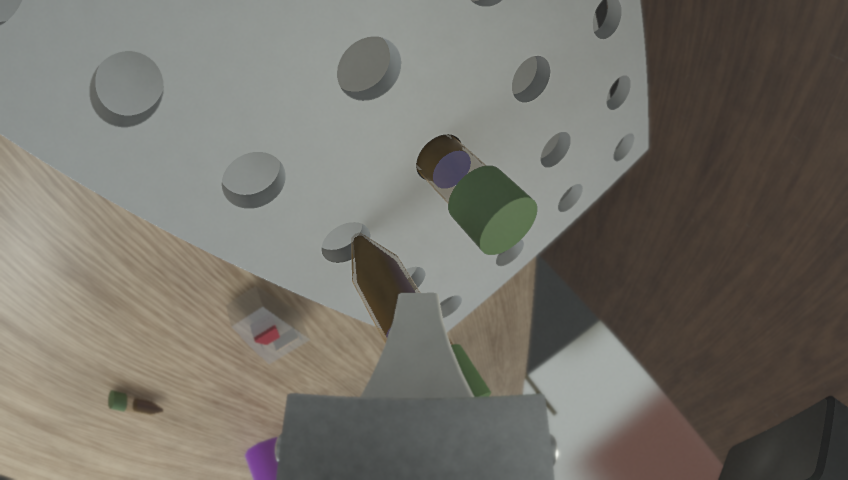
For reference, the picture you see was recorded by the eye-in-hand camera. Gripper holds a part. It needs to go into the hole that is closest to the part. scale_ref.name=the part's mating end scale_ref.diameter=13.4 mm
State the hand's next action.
Swing the part's back end 6.6 deg closer to the camera, pivoting on its tip. Shift the part 3.4 mm left. Then guide it straight in.
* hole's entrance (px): (346, 243)
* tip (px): (357, 237)
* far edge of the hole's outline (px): (355, 257)
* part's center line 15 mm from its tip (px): (381, 279)
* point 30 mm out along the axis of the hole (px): (396, 328)
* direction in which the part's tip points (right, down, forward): [-0.49, -0.72, 0.49]
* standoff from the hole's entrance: 0.5 mm
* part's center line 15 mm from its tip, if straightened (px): (380, 275)
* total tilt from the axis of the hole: 6.8 deg
